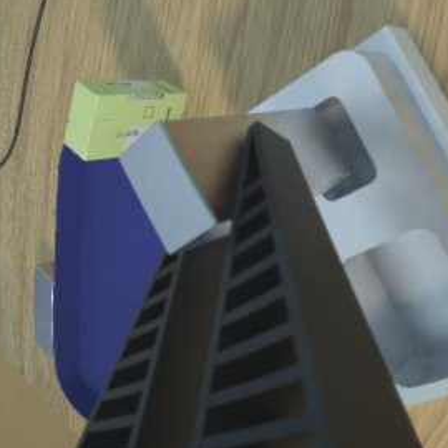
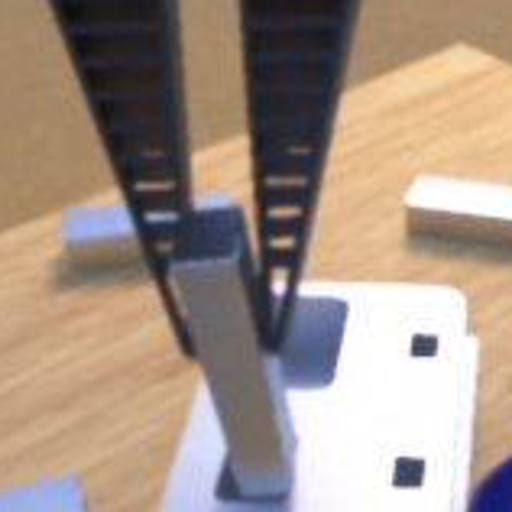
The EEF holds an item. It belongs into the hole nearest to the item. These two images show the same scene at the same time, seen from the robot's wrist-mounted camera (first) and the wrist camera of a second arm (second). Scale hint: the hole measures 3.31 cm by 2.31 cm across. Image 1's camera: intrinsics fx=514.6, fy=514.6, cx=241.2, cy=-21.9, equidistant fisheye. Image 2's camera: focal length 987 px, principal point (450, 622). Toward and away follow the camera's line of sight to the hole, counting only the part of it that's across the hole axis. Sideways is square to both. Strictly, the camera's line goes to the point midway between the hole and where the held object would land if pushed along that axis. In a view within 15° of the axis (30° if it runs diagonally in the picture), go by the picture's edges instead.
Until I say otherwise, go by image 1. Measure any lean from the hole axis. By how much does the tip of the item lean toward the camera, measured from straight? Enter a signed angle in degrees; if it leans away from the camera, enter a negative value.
-4.4°

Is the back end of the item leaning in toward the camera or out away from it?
toward

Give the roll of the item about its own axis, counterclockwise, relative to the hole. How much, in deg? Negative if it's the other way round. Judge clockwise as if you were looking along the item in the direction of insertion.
+8.0

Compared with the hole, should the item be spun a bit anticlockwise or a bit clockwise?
clockwise

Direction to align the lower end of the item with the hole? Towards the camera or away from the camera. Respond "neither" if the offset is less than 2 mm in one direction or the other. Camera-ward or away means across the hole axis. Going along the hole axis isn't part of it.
Towards

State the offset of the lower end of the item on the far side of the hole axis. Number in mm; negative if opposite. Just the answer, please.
+5.0
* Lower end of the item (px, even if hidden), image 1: (316, 151)
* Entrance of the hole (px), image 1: (332, 149)
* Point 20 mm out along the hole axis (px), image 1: (302, 158)
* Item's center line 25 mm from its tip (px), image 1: (281, 161)
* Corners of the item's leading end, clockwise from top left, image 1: (280, 134), (312, 107), (355, 168), (320, 194)
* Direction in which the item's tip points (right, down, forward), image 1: [0.55, 0.17, 0.82]
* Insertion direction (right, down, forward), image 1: [0.61, 0.14, 0.78]
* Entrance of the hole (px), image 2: (257, 465)
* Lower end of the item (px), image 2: (270, 465)
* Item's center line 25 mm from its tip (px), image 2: (252, 402)
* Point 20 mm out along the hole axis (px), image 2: (248, 416)
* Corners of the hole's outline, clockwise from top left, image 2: (231, 429), (301, 432), (285, 504), (210, 501)
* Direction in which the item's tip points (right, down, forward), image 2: [0.07, 0.63, 0.77]
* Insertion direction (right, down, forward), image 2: [-0.01, 0.61, 0.79]
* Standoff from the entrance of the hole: 2.1 mm
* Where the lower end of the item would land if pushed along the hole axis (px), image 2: (271, 470)
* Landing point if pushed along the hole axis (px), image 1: (319, 150)
